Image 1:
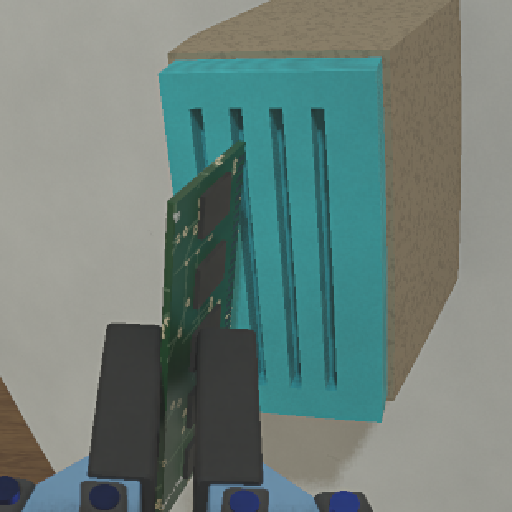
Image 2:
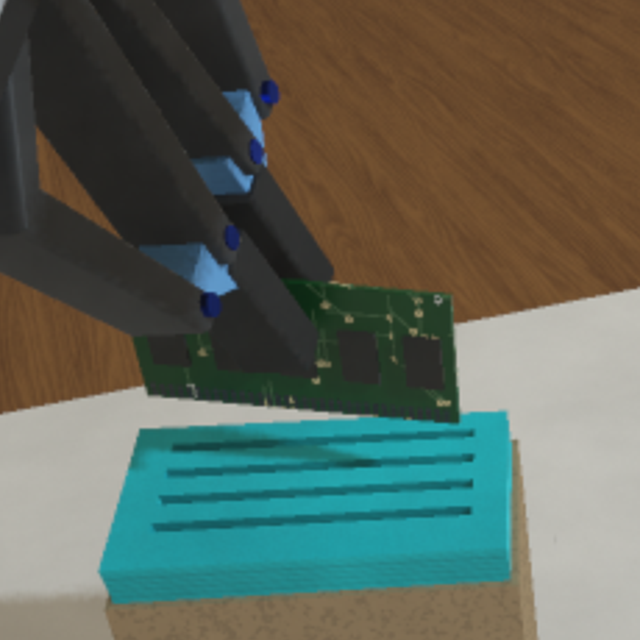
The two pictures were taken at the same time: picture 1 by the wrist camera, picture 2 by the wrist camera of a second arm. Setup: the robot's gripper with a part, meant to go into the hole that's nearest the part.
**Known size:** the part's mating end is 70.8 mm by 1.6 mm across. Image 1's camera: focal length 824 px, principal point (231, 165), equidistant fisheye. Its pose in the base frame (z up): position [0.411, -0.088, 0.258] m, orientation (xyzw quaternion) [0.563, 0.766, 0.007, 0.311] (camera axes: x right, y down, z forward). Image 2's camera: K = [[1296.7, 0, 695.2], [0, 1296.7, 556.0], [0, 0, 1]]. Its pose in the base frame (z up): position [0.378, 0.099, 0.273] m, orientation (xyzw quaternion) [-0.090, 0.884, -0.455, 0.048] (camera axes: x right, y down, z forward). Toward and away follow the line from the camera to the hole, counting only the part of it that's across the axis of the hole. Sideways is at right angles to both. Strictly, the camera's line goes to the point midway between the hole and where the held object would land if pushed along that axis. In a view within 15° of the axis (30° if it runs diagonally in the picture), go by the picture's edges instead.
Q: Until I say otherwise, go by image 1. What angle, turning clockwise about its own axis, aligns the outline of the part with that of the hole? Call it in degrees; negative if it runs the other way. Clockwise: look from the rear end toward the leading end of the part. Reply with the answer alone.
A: -9
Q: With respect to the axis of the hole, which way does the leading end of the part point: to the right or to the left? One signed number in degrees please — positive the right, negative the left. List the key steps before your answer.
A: Leading end at (228, 299)
30 mm back along its center line: (170, 374)
If it were straight, that would be at (182, 383)
The difference has a component of 14.3 px to the left
At about 5.55 px/mm, that's 14.3 / 5.55 = 2.6 mm
Its rear end leans asin(2.6 / 30) = 5° that way, so its leading end points to the right
Answer: 5
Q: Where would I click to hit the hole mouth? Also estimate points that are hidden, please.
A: (249, 259)
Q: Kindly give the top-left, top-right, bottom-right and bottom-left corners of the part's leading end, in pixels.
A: (238, 146), (245, 148), (221, 425), (214, 423)
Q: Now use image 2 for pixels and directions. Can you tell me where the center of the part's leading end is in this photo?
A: (304, 408)
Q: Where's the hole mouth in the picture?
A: (320, 465)
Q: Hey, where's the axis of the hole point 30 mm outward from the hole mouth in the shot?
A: (293, 366)
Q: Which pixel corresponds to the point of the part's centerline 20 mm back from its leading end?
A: (291, 334)
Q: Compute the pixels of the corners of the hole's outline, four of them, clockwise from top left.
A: (166, 469), (473, 453), (472, 462), (164, 478)
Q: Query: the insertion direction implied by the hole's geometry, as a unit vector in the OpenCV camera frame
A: [-0.02, 0.68, 0.73]
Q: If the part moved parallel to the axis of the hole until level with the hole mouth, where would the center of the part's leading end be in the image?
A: (320, 467)
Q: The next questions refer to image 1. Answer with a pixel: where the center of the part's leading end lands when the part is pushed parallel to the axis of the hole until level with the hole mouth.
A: (251, 259)
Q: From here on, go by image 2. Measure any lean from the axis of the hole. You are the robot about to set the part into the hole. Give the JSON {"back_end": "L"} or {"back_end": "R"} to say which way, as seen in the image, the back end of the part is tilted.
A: {"back_end": "R"}
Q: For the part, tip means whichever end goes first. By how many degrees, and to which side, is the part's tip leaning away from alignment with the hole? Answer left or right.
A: 4 degrees, left
